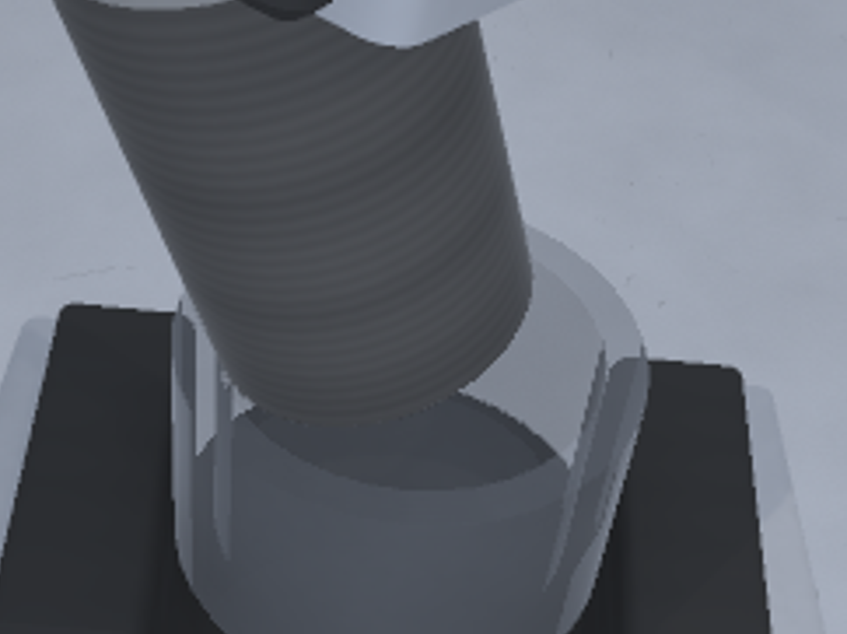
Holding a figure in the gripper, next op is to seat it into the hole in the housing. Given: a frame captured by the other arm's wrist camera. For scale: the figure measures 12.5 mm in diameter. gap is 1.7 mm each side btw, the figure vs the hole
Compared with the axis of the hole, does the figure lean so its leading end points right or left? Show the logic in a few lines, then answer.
Leading end at [374, 309]
10 mm back along its center line: [304, 101]
If it were straight, that would be at [397, 82]
The difference has a component of 90.4 px left
At about 29.72 px/mm, that's 90.4 / 29.72 = 3.0 mm
Its back end leans asin(3.0 / 10) = 17° that way, so its leading end points right
=> Right

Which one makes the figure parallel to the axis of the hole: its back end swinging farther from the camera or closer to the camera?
Farther

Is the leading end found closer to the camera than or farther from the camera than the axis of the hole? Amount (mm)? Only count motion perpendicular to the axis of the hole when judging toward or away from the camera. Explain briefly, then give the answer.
Leading end at [374, 309], hole at [412, 345]
Gap along the axis ≈ 3.3 mm
Pushed straight in, it lands at [367, 372]
Its miss has a component of 32.4 px closer to the camera
Scale that way ≈ 17.0 px/mm
Offset = 32.4 / 17.0 = 1.9 mm
=> 1.9 mm closer

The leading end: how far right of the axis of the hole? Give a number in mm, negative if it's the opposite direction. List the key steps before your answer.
Leading end at [374, 309], hole at [412, 345]
Gap along the axis ≈ 3.3 mm
Pushed straight in, it lands at [367, 372]
Its miss has a component of 41.5 px left
Scale that way ≈ 24.75 px/mm
Offset = 41.5 / 24.75 = 1.7 mm
=> -1.7
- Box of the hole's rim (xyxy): [215, 219, 605, 490]
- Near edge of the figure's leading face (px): [364, 424]
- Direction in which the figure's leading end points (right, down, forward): [0.22, 0.54, 0.81]
